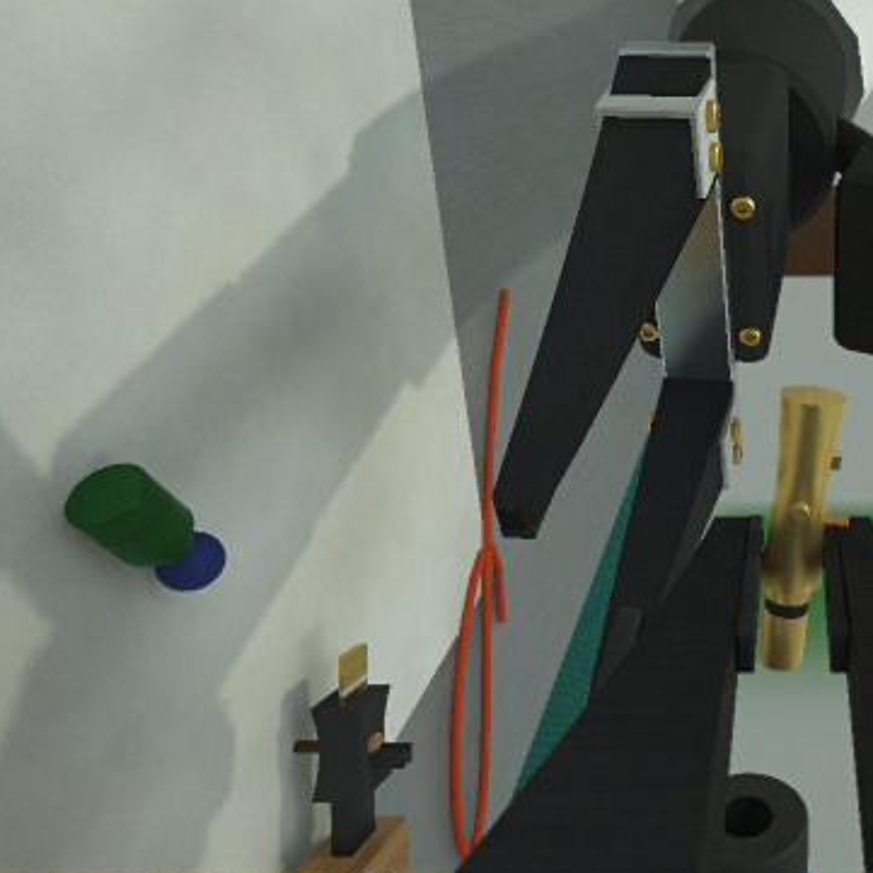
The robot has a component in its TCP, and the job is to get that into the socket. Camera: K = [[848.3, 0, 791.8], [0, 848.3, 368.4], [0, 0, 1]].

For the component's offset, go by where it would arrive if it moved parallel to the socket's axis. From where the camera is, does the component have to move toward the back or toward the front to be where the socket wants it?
front
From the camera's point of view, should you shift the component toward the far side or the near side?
The near side
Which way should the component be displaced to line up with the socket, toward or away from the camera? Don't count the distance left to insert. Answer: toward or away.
toward
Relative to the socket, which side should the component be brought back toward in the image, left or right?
Left
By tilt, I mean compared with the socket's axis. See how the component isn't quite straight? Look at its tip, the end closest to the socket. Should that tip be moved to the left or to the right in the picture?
Right
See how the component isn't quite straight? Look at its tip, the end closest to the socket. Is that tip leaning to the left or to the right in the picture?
Left
